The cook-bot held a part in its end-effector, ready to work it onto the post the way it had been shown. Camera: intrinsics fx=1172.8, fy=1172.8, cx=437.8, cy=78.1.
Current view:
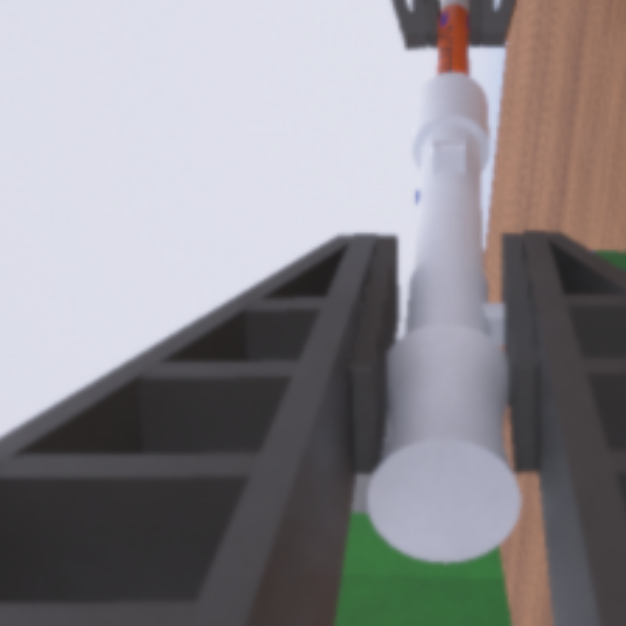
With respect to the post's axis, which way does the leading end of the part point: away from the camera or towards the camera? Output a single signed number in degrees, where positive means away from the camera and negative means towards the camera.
0
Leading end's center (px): [452, 104]
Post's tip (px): [452, 83]
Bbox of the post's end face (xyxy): [436, 67, 469, 98]
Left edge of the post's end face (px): [436, 83]
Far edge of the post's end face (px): [452, 99]
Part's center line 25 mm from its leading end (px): [450, 180]
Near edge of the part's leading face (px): [453, 71]
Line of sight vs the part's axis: 22°
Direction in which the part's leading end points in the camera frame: [0.02, -0.36, 0.93]
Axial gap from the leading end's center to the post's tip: 8.5 mm
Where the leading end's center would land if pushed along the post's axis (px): [452, 83]
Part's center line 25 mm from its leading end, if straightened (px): [450, 180]
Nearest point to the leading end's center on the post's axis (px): [452, 104]
